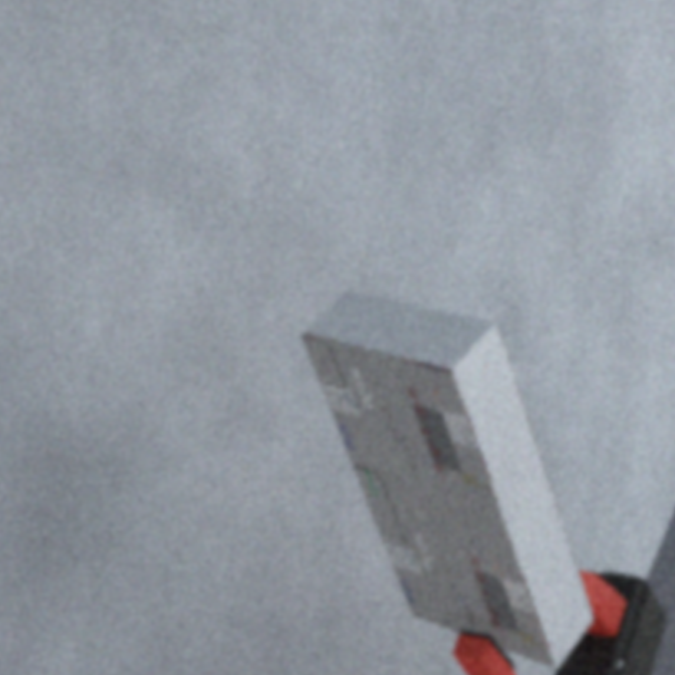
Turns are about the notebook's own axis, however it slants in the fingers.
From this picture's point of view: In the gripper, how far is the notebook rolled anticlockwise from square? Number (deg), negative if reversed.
-9.4
